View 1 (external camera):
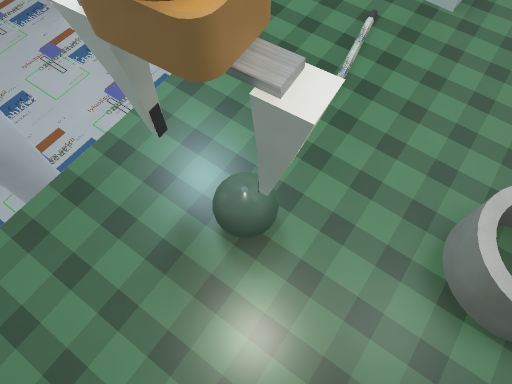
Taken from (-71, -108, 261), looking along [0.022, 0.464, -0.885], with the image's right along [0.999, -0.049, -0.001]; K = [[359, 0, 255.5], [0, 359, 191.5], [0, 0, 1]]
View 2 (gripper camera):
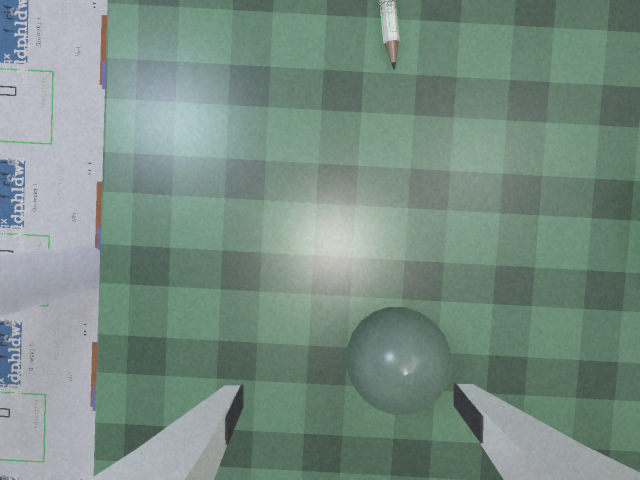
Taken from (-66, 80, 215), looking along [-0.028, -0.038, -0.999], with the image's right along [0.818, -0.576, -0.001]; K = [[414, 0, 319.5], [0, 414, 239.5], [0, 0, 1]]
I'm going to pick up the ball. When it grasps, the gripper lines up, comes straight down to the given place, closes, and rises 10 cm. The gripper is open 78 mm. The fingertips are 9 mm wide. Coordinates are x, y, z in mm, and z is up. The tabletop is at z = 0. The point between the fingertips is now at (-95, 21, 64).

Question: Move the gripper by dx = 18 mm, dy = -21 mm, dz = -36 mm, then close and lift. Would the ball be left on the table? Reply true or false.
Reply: false

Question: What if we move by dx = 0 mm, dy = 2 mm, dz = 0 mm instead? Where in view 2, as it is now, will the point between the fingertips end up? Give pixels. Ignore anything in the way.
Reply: (345, 391)

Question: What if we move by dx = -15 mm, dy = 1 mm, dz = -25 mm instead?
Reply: (313, 388)
